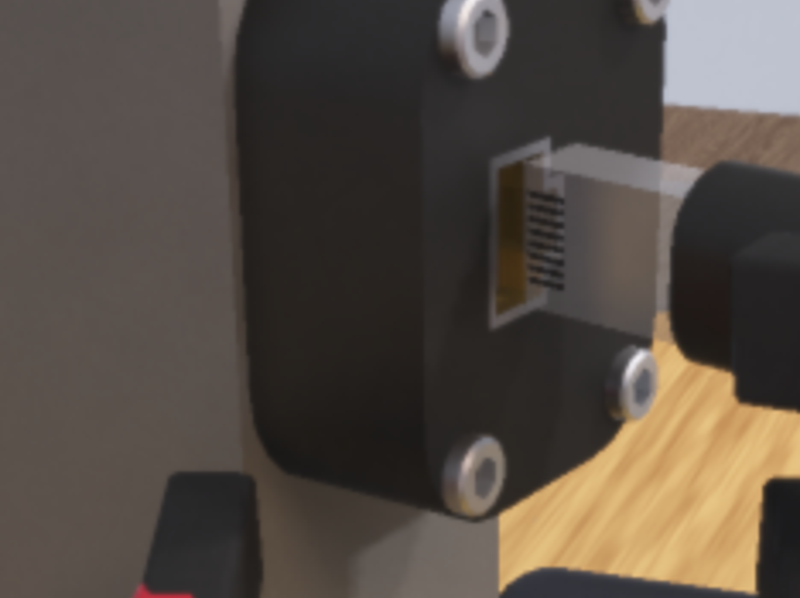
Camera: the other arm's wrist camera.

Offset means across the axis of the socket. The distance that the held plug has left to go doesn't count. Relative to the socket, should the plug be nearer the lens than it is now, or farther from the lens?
Nearer
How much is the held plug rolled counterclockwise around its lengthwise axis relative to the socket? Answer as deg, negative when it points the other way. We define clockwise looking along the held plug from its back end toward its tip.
3
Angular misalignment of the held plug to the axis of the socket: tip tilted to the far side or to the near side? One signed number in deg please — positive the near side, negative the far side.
-4
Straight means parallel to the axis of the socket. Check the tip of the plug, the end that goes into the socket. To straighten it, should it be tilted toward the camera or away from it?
Toward the camera
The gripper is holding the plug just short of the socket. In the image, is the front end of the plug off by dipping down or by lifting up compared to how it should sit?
up
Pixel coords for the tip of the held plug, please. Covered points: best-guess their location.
[547, 224]
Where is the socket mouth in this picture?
[519, 233]
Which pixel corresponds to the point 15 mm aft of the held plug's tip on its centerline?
[708, 261]
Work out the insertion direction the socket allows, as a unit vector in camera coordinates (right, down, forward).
[-0.85, -0.24, 0.48]
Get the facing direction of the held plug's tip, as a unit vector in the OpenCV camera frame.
[-0.80, -0.28, 0.53]
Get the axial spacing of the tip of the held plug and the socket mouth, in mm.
1.9 mm
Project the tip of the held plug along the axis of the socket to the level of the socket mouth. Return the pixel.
[527, 220]
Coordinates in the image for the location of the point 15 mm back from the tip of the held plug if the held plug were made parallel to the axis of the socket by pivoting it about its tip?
[716, 254]
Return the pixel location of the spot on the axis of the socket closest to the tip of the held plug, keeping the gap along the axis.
[539, 237]
